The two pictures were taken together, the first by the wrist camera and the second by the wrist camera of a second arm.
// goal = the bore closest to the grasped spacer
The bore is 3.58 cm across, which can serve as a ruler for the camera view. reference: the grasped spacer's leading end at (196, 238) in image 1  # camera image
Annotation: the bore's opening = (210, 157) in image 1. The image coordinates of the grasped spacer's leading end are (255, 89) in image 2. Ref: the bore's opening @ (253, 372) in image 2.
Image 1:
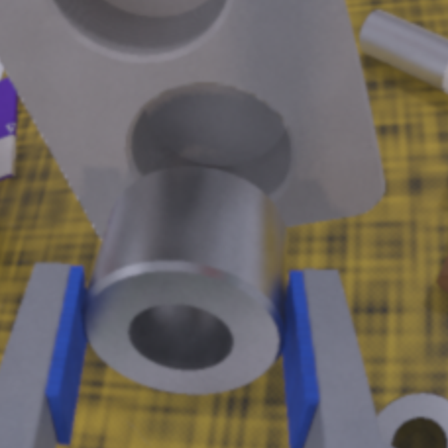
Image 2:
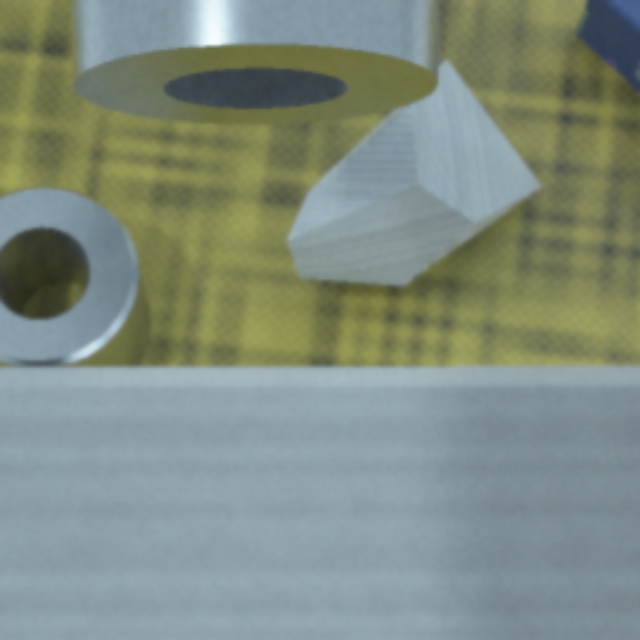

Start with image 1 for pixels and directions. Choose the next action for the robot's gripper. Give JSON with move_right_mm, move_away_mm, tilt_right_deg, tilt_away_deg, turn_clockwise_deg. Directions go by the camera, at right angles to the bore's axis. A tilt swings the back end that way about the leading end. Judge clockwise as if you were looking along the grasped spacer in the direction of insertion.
{"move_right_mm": 0.3, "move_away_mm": 0.0, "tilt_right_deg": 0, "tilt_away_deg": 0, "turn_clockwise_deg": 0}
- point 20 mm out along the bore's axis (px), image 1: (201, 216)
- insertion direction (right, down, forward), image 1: [0.21, -0.69, 0.69]
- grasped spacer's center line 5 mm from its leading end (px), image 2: (255, 34)
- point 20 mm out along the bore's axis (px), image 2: (253, 161)
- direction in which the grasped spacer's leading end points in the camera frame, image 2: [0.00, 0.99, 0.16]
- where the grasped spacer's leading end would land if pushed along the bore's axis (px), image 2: (256, 372)
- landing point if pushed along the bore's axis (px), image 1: (209, 156)
